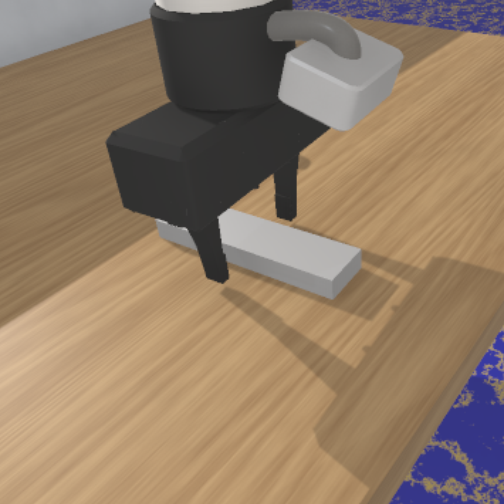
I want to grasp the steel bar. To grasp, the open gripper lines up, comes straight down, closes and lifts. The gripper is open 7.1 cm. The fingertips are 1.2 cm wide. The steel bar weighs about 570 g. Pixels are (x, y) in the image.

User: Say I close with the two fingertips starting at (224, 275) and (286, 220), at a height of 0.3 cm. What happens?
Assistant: It's held firmly, and lifts cleanly.
